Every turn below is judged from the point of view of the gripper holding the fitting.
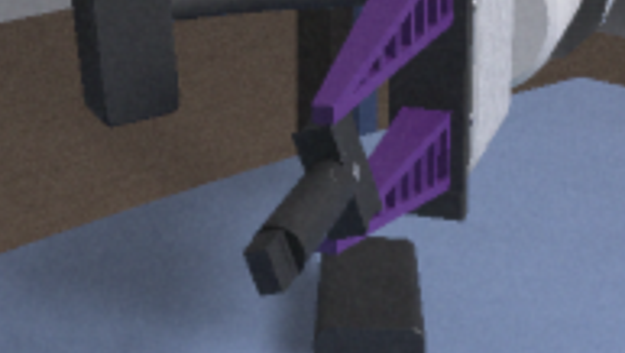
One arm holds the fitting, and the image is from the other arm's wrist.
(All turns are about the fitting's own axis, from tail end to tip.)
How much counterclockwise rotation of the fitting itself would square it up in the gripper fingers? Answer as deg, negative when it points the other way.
18
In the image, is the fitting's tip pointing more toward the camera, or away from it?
Toward
